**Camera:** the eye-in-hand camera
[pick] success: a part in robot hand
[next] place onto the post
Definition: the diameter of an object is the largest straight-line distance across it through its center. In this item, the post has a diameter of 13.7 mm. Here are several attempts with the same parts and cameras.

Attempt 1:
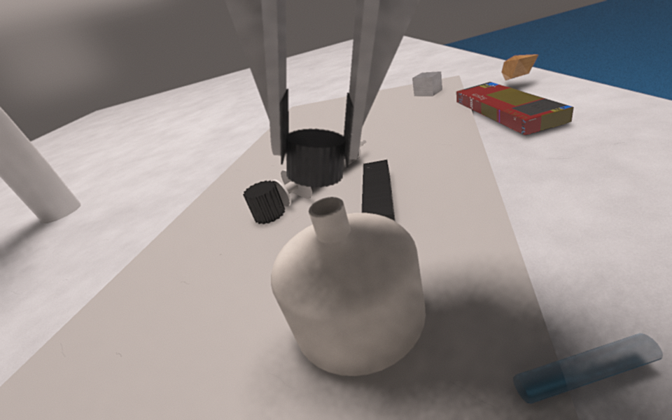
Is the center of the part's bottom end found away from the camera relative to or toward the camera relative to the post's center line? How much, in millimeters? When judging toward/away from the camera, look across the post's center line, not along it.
away, 1.8 mm
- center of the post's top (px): [325, 206]
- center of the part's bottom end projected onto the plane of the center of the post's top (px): [324, 204]

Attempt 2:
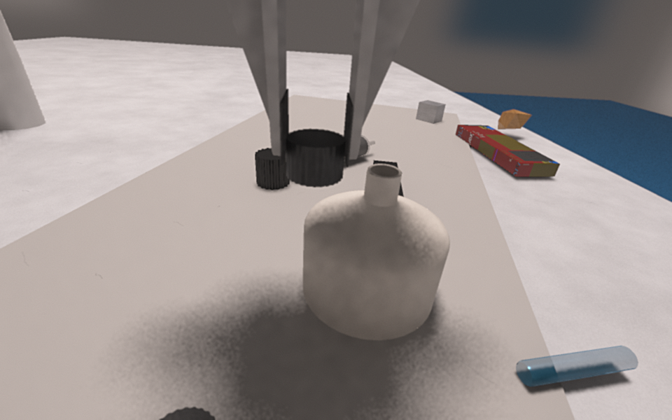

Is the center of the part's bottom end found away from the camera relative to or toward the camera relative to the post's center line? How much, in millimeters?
toward, 11.9 mm
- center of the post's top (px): [384, 170]
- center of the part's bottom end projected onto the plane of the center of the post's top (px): [314, 176]
